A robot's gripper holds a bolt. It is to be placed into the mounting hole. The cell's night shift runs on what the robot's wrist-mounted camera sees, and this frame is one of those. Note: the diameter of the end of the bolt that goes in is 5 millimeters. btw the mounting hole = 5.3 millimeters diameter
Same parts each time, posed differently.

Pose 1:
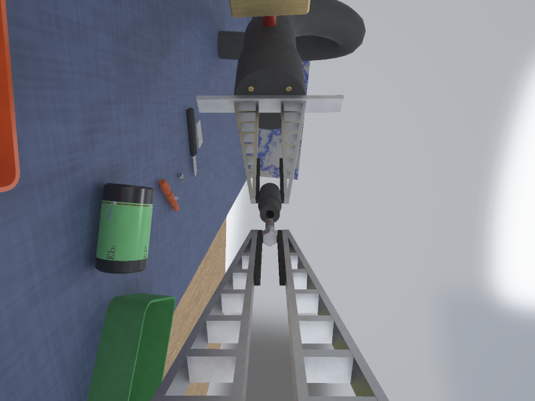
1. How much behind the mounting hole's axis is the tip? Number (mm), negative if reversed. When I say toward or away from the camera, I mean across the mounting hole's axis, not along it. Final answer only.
0

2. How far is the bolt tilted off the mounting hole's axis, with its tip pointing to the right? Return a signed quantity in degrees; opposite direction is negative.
0

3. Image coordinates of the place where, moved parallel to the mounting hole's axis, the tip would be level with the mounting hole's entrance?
(269, 214)

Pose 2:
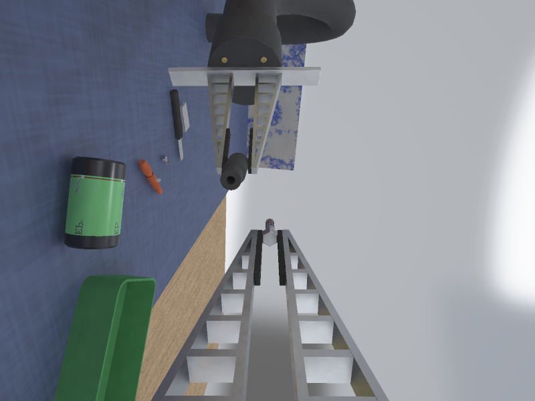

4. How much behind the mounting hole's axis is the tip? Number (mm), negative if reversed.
16

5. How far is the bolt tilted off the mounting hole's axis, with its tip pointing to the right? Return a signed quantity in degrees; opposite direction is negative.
0

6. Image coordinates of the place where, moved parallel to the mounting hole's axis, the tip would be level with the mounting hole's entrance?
(269, 214)
